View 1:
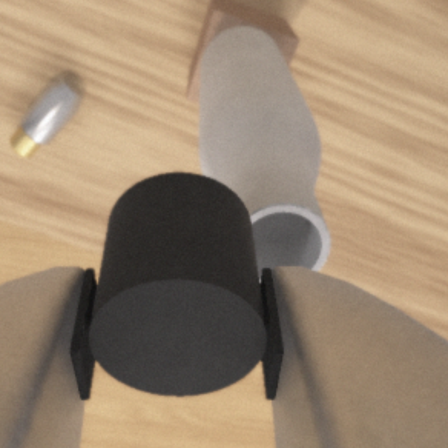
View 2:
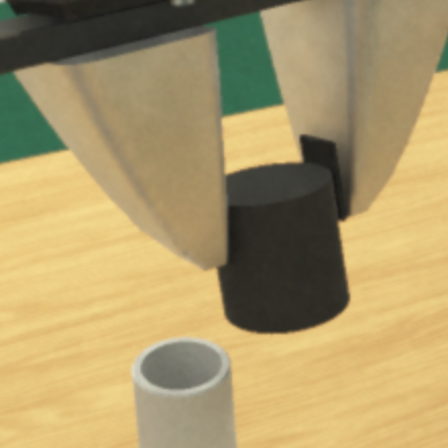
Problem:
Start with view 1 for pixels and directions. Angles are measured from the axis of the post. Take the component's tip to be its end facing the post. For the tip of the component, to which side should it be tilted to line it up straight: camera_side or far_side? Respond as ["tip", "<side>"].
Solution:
["tip", "far_side"]

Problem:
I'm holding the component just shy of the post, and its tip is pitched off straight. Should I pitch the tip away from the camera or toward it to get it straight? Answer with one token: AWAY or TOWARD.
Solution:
AWAY

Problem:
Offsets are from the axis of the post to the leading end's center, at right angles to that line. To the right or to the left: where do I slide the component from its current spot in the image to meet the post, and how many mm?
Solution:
To the right, 18.0 mm

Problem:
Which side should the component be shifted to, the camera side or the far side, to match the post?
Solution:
The far side, 11.6 mm.

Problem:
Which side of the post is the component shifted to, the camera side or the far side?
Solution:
The camera side, 11.6 mm.

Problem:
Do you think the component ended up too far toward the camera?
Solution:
Yes
